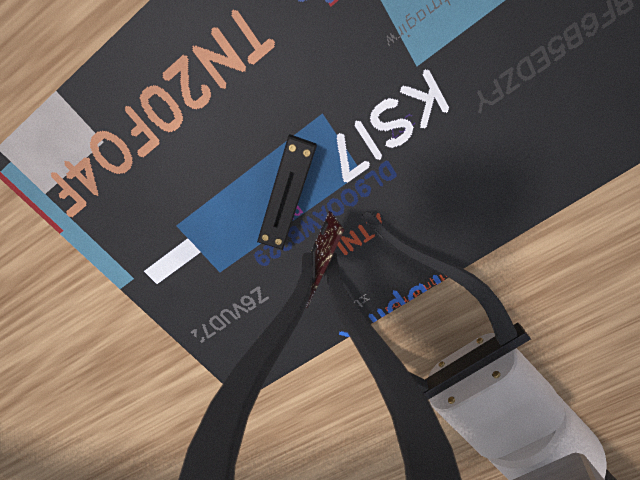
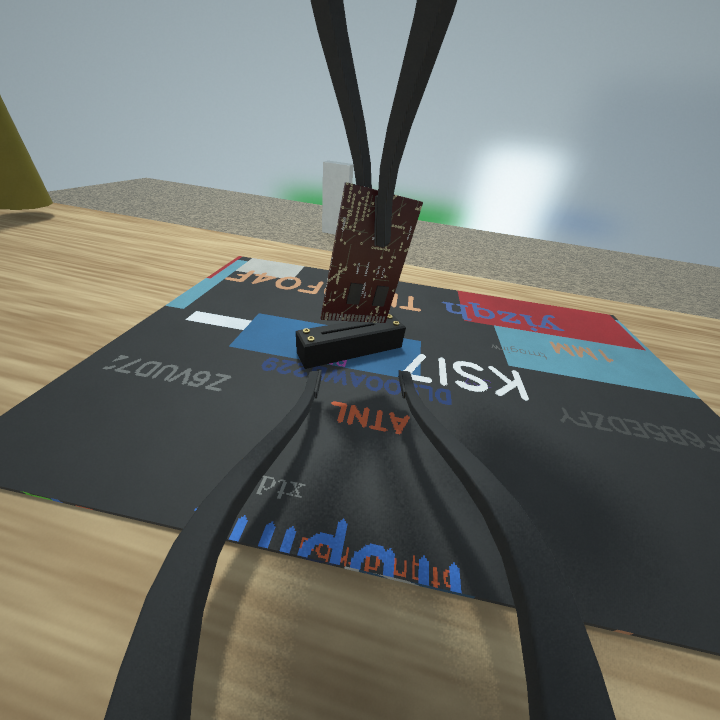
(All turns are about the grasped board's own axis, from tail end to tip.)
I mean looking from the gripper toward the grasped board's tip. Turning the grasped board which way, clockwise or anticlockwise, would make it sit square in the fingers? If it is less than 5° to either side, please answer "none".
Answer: Anticlockwise

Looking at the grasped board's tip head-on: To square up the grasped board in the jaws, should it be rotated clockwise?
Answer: Yes

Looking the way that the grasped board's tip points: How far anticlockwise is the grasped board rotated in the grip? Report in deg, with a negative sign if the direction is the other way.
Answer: -24

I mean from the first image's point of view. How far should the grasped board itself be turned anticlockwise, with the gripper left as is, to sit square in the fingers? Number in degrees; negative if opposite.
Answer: 24
